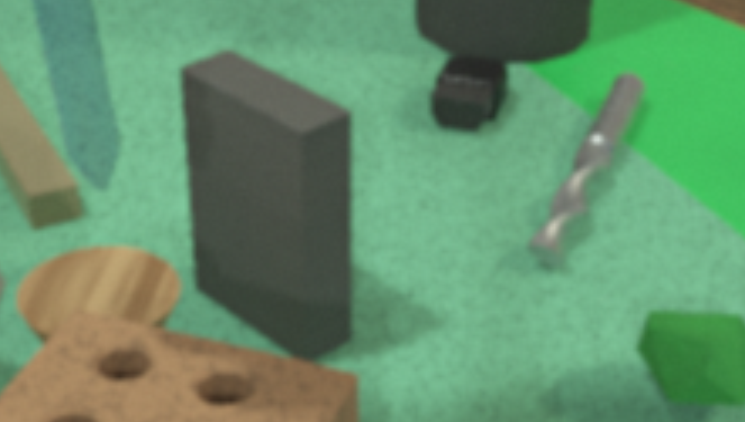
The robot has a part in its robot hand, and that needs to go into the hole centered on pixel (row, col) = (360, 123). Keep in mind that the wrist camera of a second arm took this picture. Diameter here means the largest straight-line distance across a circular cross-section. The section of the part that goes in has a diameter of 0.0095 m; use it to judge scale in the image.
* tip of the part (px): (102, 187)
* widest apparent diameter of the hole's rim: 54 px
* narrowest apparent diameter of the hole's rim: 32 px
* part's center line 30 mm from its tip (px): (70, 38)
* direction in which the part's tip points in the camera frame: [0.14, 0.70, 0.70]
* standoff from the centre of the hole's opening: 32 mm
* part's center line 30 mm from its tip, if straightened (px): (85, 34)
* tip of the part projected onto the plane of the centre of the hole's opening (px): (118, 334)
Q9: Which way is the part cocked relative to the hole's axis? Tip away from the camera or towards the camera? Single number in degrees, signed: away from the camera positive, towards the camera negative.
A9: 1
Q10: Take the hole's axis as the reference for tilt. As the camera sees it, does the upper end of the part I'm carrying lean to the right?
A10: No
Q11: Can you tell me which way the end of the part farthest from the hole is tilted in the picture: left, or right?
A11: Left
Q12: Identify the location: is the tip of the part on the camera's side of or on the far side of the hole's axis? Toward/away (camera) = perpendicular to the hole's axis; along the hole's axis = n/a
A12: far side
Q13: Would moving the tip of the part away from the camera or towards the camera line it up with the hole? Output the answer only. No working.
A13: towards
